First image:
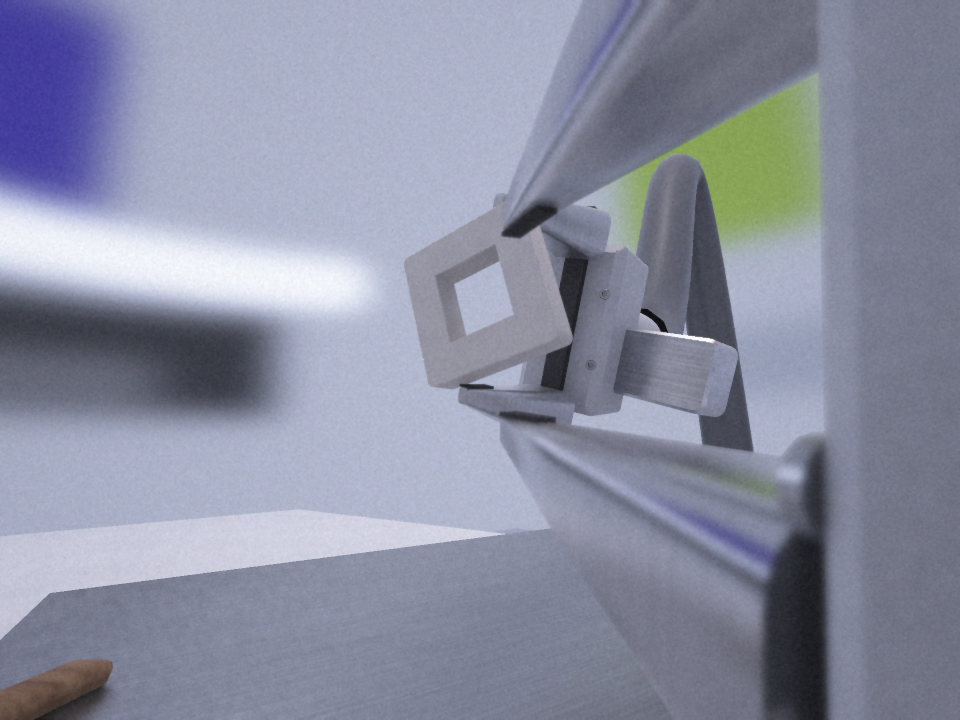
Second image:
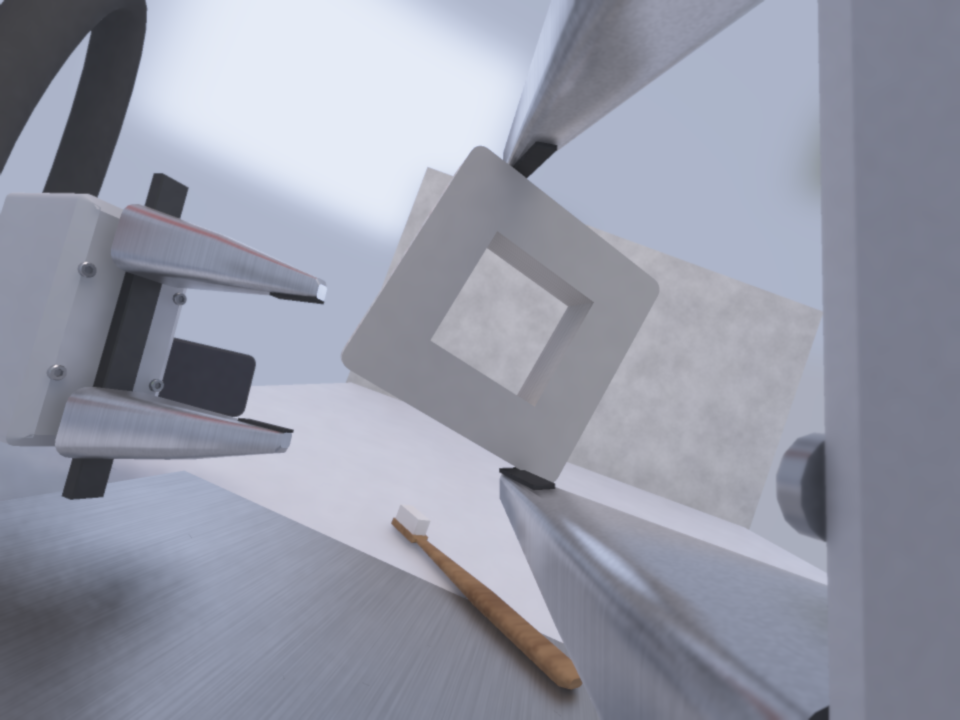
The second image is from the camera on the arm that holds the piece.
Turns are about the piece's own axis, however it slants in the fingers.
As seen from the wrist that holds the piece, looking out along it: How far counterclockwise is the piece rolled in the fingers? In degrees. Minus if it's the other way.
-30
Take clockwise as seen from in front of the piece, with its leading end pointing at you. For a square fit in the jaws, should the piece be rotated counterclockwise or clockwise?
clockwise
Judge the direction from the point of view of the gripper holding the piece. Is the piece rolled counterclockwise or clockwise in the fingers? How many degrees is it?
clockwise, 30°
